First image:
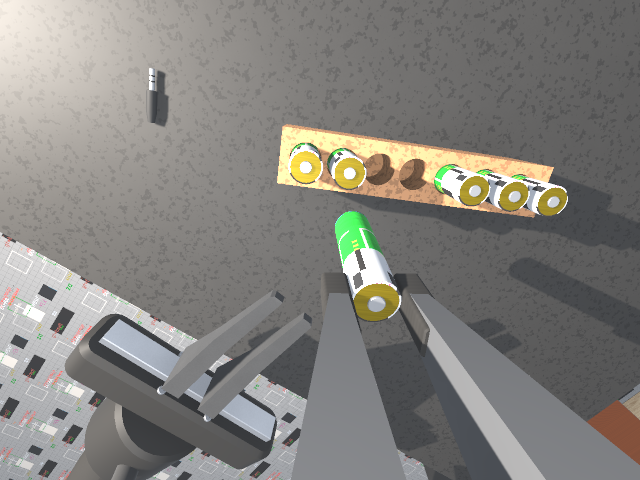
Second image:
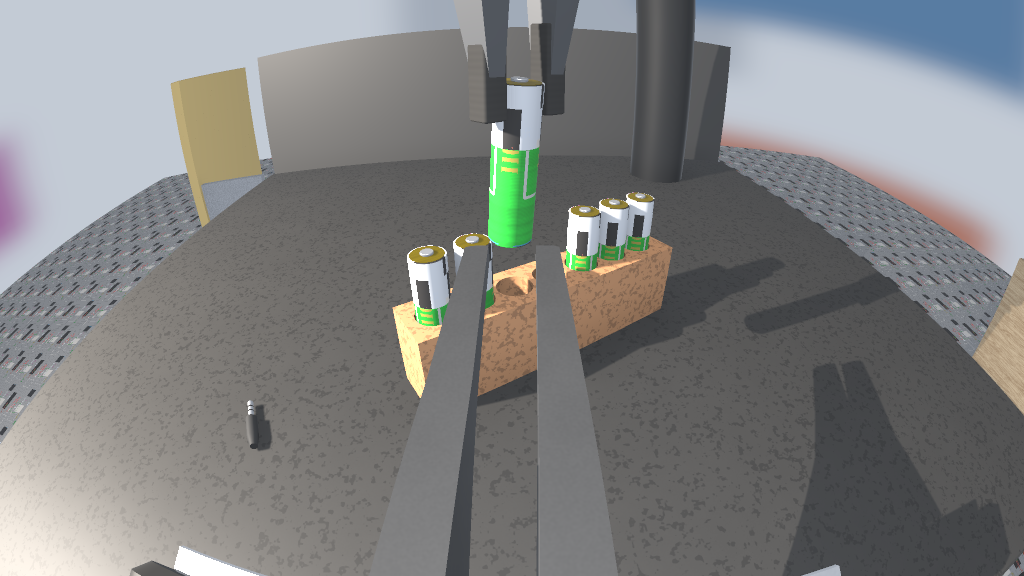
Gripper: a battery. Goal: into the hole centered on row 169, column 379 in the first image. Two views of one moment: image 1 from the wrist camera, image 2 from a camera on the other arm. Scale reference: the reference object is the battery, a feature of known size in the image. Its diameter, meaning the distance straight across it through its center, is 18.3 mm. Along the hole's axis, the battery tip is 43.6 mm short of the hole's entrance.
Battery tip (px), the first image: (351, 226)
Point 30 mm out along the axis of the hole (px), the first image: (390, 178)
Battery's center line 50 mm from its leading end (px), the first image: (368, 279)
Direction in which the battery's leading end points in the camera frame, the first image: [-0.04, -0.45, 0.89]
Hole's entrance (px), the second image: (514, 286)
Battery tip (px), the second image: (510, 237)
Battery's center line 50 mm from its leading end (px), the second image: (517, 120)
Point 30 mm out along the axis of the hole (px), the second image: (514, 234)
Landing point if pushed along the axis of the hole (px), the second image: (511, 321)
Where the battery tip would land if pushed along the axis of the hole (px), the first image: (342, 205)
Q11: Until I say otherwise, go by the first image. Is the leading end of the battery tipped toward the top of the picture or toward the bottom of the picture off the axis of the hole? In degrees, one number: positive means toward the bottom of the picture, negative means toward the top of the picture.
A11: -6
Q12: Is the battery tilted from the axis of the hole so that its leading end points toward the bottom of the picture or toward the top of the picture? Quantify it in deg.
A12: Up, 6°
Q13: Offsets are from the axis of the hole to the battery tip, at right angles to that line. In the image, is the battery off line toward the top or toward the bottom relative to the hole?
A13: Toward the bottom
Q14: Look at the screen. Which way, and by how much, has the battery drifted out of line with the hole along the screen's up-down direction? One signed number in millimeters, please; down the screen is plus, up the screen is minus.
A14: +23.1 mm
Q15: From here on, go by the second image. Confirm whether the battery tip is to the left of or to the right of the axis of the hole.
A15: Left
